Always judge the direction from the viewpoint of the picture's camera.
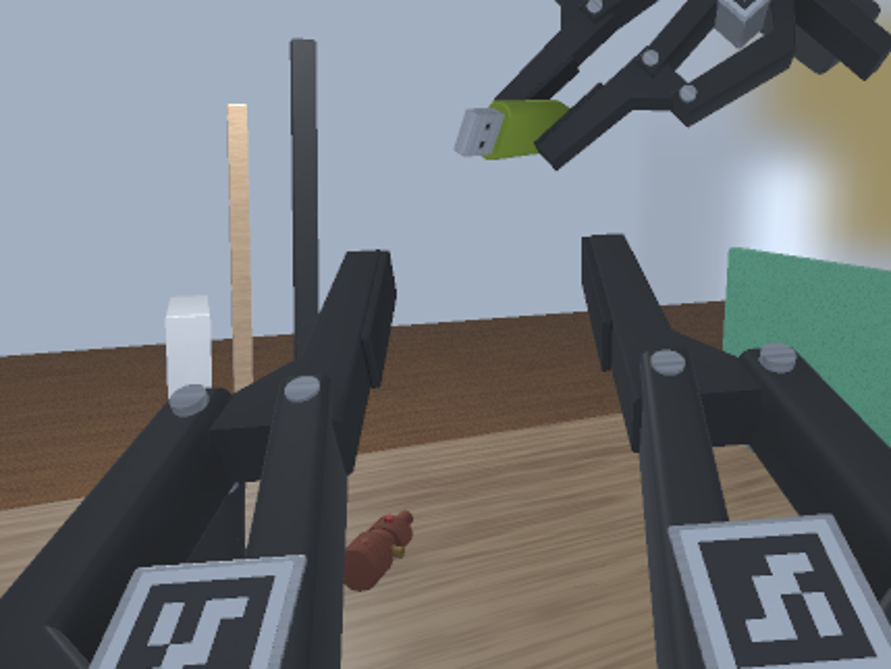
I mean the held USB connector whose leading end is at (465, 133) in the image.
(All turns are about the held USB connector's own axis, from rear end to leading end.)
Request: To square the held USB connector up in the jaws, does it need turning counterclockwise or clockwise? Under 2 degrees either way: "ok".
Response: Clockwise
